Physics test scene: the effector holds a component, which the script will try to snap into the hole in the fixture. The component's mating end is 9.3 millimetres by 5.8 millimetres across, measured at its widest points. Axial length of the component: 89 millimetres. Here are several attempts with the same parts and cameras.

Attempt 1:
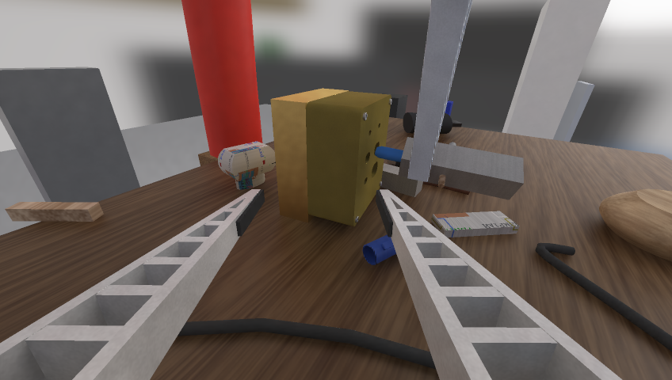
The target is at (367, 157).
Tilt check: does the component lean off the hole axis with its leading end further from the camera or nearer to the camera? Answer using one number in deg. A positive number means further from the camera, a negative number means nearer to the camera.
-5

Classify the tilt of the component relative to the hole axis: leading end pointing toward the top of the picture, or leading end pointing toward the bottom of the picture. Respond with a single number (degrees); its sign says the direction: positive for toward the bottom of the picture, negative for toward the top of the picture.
-2

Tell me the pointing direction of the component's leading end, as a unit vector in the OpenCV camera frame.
[-0.94, -0.23, 0.25]

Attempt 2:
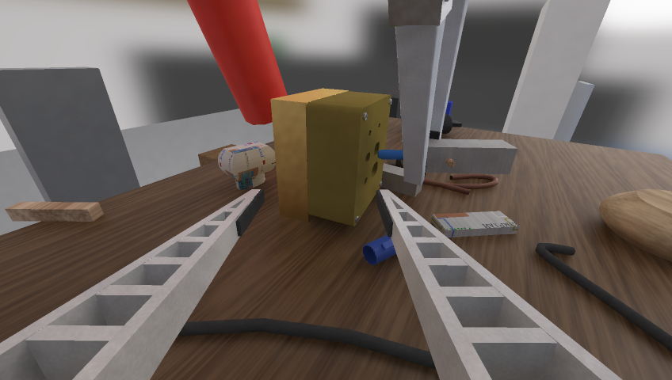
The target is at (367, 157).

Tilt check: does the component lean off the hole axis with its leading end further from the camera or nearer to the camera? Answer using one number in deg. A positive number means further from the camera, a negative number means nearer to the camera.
-19

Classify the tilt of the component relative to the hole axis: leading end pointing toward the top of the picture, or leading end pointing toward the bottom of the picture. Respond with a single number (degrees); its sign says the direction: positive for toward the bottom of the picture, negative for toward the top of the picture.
+8

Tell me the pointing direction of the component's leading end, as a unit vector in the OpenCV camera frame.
[-1.00, -0.02, 0.05]

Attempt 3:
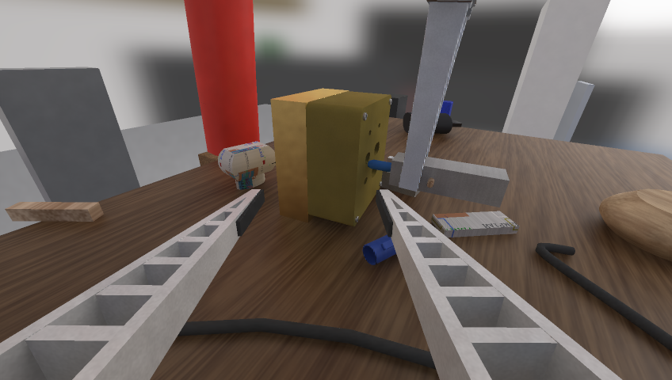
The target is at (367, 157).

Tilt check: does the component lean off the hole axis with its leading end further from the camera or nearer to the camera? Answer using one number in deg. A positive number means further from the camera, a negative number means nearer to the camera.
+1

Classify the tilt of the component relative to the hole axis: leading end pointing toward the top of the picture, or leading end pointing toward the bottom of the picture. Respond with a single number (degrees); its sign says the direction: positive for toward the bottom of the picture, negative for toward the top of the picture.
0

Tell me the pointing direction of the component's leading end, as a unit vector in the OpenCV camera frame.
[-0.91, -0.21, 0.35]

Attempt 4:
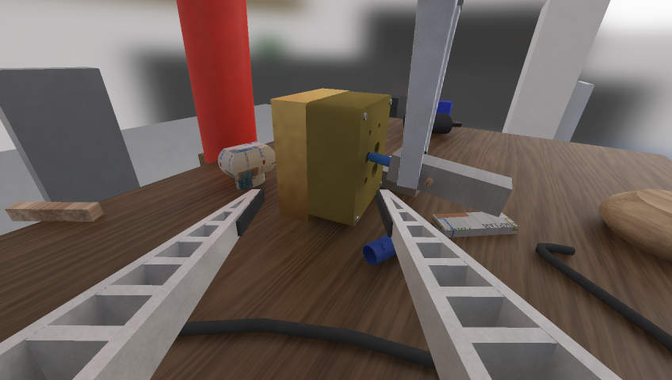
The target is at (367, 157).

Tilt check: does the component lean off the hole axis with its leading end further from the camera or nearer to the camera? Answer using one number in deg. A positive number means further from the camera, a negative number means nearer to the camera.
+5

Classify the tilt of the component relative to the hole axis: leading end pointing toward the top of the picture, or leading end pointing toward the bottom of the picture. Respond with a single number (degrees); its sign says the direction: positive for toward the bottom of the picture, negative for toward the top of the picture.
-7

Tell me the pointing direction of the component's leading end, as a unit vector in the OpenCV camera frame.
[-0.86, -0.33, 0.40]
